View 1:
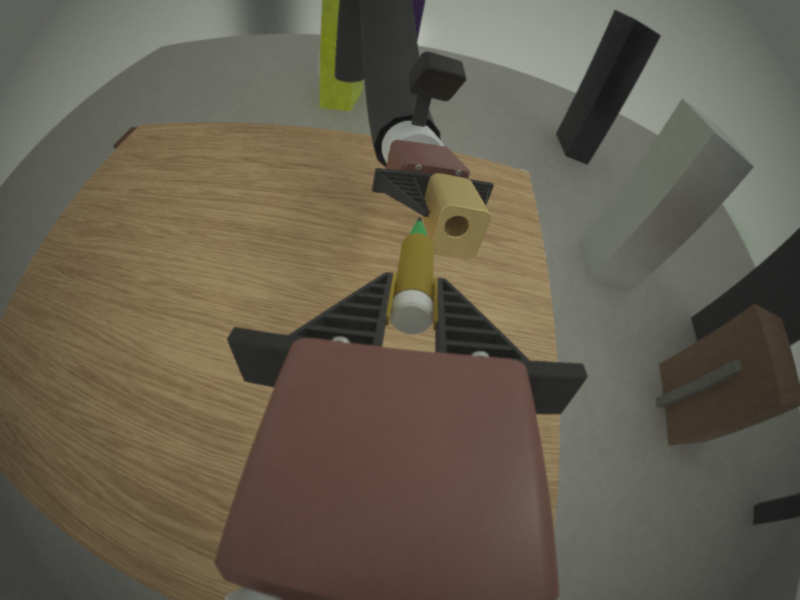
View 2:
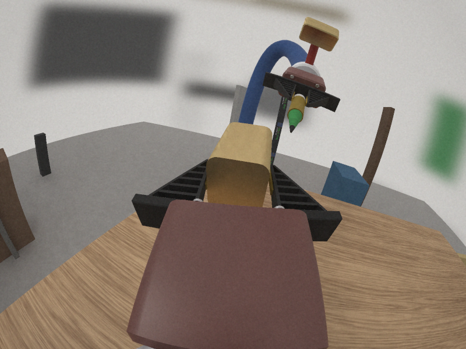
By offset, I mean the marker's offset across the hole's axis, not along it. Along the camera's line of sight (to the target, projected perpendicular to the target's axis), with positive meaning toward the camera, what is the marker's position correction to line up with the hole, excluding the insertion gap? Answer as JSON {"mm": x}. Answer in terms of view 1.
{"mm": -21.1}
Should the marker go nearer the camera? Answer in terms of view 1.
No
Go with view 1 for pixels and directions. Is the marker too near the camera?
Yes
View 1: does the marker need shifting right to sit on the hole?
yes
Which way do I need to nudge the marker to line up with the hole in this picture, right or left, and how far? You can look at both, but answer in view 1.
Right, 19.5 mm
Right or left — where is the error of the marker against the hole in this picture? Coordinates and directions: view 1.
Left
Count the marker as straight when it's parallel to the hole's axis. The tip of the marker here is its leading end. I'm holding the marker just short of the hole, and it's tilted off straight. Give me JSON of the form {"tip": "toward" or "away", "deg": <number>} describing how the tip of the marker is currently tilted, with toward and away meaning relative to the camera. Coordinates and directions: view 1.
{"tip": "away", "deg": 9}
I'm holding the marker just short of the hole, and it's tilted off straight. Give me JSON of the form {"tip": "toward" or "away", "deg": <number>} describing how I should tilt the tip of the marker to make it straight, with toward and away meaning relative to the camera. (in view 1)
{"tip": "toward", "deg": 9}
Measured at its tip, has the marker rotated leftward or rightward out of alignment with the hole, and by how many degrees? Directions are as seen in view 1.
Rightward, 6°
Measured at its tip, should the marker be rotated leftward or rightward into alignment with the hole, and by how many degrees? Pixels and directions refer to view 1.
Leftward, 6°
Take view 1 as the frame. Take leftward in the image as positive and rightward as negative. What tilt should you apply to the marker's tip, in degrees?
6°
